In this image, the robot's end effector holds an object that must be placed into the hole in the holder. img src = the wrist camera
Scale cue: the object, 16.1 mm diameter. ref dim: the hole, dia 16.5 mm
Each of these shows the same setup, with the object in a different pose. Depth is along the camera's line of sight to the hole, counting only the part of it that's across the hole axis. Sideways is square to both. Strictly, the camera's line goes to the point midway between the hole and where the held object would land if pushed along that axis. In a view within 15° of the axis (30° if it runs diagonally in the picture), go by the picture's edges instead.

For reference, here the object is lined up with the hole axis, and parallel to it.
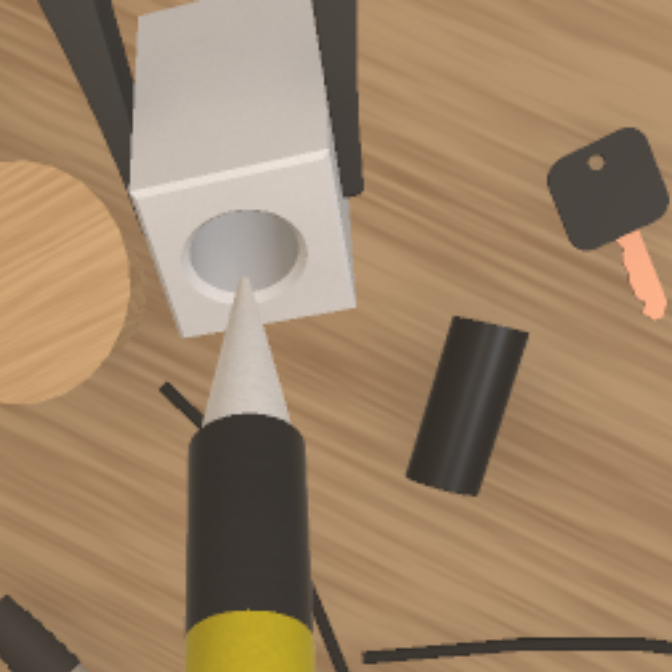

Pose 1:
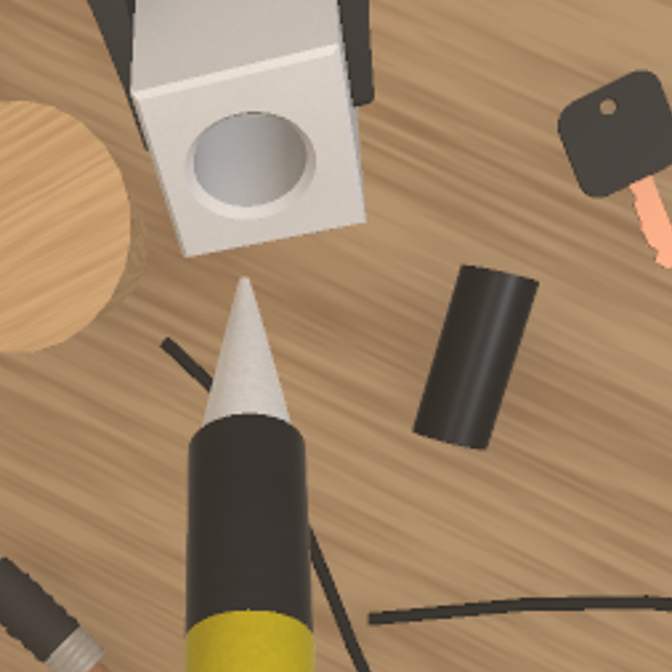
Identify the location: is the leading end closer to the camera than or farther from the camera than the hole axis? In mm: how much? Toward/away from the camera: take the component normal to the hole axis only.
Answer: 11.7 mm farther
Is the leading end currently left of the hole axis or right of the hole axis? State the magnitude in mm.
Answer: 1.1 mm left
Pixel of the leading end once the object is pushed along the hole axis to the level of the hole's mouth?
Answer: (243, 230)
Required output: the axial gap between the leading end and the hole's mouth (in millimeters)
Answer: 10.6

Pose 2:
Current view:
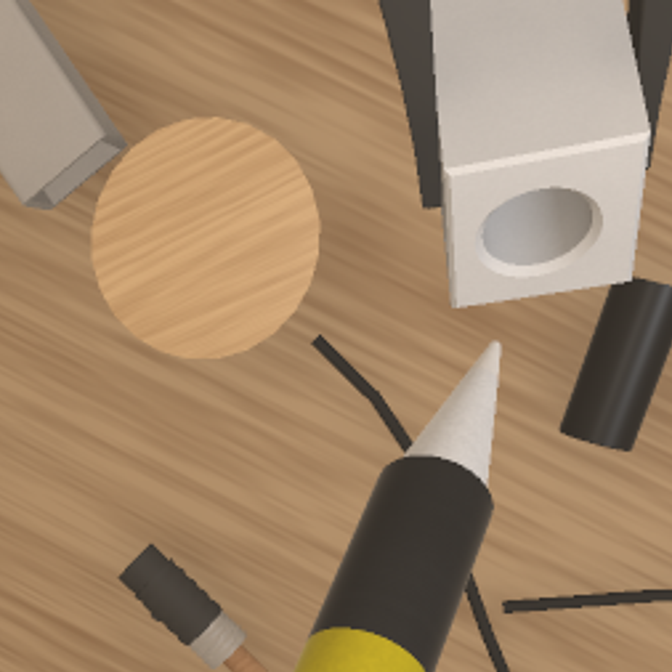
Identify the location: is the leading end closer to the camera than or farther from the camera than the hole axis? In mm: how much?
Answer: 3.3 mm closer
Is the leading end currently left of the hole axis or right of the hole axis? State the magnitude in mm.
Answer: 8.2 mm left
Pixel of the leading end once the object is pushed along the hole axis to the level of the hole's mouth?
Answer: (481, 232)
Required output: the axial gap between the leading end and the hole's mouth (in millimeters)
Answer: 22.6

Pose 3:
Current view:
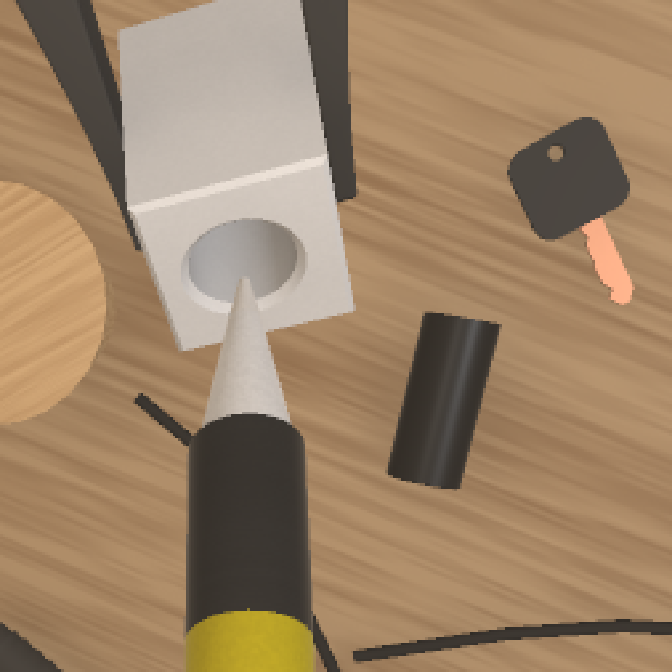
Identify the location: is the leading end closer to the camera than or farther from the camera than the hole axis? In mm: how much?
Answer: 0.2 mm farther
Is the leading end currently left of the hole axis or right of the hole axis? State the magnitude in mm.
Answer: 0.1 mm left
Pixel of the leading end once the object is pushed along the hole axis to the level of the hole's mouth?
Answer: (242, 269)
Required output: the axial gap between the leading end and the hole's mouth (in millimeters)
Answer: 2.3

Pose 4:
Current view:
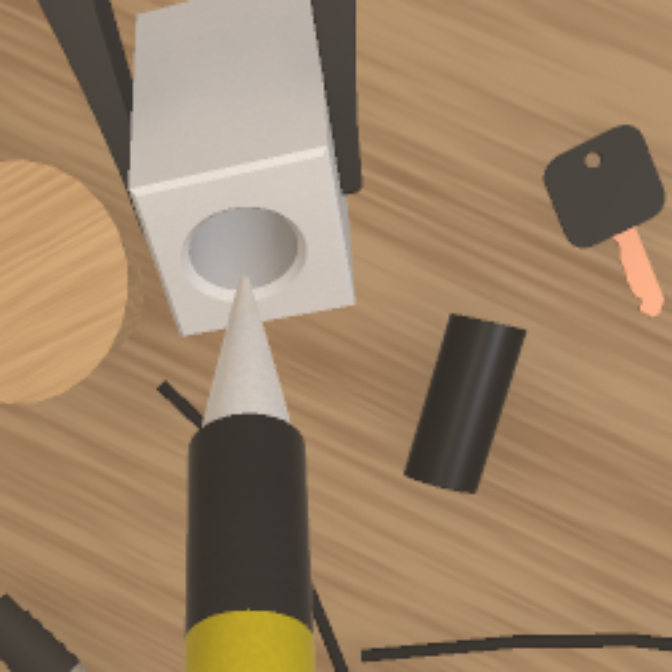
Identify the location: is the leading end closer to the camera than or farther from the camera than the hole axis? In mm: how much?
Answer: 0.0 mm
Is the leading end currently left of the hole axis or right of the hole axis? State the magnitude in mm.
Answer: 0.1 mm right
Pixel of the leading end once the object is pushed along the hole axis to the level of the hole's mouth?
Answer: (243, 256)
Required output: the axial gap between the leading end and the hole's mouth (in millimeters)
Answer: 5.1

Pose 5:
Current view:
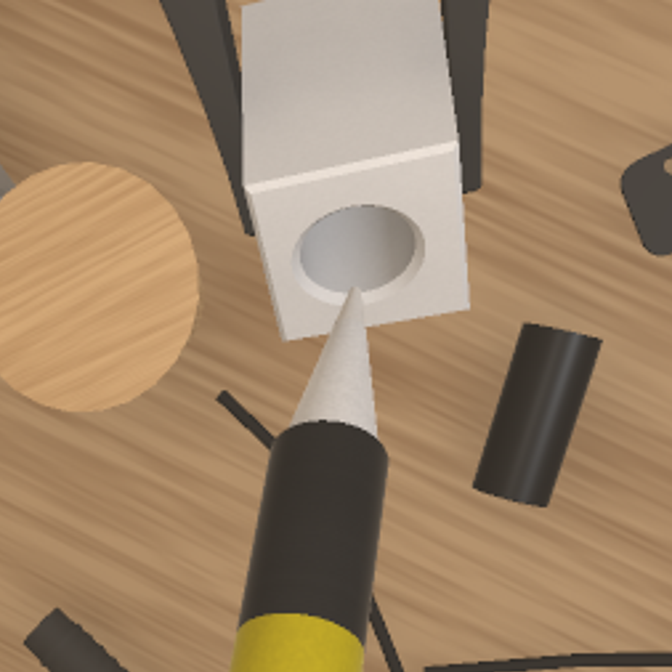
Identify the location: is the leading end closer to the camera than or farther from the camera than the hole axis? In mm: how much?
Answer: 6.0 mm farther
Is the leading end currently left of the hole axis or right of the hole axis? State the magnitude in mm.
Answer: 0.7 mm left
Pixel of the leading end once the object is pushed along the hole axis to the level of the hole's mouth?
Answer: (355, 288)
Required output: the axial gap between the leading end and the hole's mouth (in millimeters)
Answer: 0.5

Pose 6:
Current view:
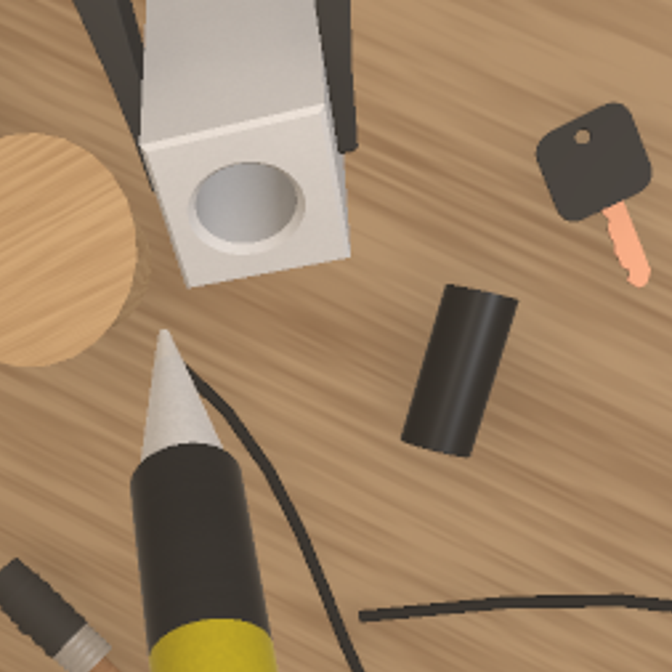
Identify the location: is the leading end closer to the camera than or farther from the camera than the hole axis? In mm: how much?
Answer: 3.8 mm farther
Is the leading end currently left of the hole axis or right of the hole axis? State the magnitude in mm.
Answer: 13.0 mm left
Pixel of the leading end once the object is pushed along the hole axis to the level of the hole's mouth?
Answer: (167, 230)
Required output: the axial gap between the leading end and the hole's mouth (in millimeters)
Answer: 22.9

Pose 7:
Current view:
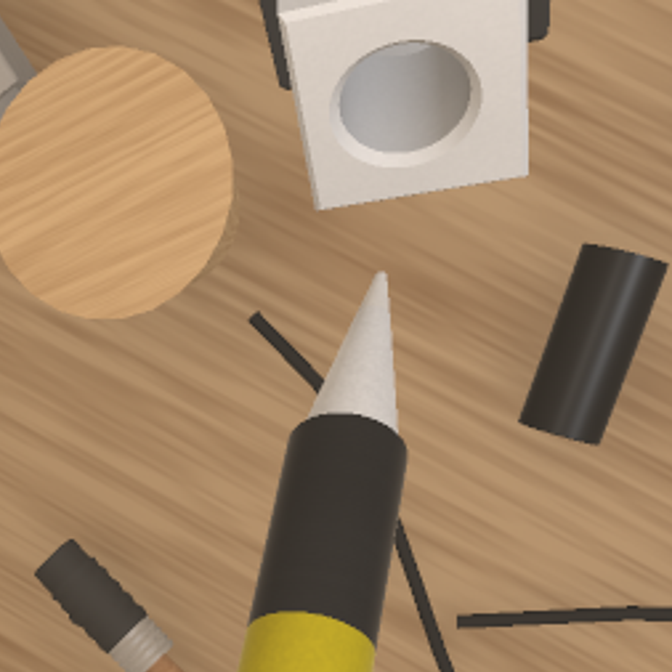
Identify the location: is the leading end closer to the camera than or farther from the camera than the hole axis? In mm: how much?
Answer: 26.1 mm farther
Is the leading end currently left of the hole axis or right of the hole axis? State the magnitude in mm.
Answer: 3.6 mm left
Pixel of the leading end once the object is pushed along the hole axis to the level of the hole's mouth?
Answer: (380, 261)
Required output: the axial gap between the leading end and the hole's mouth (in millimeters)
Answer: 2.9
